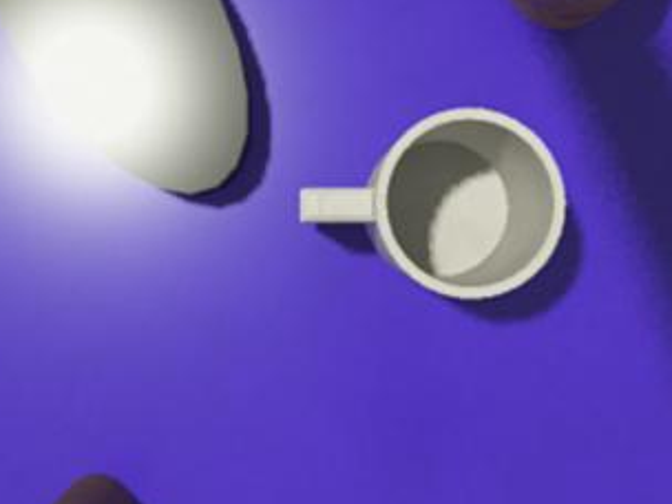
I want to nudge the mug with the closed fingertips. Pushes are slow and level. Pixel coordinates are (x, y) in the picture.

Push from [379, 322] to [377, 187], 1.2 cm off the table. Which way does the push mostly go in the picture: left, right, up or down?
up

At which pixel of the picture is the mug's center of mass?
[434, 206]

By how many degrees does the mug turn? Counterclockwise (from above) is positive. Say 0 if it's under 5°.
-34
